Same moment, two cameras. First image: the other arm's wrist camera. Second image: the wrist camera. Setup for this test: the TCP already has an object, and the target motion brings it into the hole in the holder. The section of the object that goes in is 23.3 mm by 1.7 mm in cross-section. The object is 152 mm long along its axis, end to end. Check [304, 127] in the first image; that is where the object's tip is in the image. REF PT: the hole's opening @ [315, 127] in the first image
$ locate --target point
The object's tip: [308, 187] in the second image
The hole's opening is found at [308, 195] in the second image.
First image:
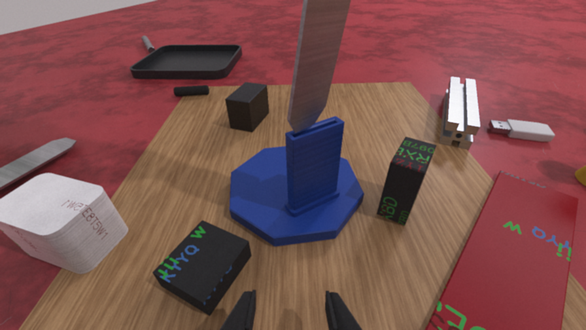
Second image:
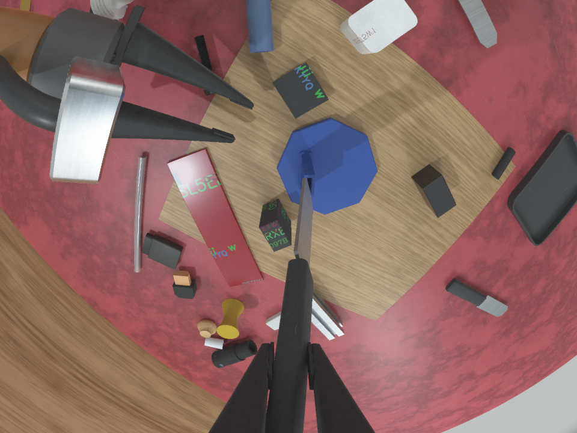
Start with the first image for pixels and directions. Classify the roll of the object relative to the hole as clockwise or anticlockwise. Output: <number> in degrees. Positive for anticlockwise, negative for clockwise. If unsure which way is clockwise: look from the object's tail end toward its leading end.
15
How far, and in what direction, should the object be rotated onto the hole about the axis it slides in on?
15 degrees clockwise
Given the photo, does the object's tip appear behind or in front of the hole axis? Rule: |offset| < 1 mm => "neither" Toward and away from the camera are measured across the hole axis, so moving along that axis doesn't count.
in front
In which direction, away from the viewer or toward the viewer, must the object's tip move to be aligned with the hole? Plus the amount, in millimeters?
away, 4 mm
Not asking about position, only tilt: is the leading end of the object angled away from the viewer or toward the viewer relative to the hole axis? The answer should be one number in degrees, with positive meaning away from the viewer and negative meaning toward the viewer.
1
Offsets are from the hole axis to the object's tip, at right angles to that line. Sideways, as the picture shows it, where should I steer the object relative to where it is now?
Further right
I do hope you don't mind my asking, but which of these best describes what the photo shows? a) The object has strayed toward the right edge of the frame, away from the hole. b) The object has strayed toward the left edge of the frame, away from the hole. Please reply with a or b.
b
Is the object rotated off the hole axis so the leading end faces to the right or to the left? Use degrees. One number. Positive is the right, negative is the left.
-9
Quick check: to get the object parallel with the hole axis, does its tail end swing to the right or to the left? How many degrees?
left, 9 degrees
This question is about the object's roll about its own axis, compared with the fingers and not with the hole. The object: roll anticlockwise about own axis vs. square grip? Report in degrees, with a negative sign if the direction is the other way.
15
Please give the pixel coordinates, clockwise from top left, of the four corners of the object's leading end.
[294, 132], [313, 123], [314, 124], [295, 132]
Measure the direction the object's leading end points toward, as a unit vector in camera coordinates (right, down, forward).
[-0.12, 0.76, 0.64]
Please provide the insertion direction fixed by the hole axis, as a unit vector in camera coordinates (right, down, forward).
[0.03, 0.77, 0.63]
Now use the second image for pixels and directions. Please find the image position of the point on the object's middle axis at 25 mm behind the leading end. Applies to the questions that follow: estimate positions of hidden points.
[306, 208]
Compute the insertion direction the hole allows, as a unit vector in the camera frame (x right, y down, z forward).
[0.01, -0.48, 0.87]
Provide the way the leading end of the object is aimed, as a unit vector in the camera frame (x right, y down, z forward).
[0.10, -0.58, 0.81]
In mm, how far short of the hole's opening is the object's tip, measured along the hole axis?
2 mm
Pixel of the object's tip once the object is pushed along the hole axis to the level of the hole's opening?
[308, 186]
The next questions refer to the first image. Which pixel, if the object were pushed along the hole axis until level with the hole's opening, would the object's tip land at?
[304, 132]
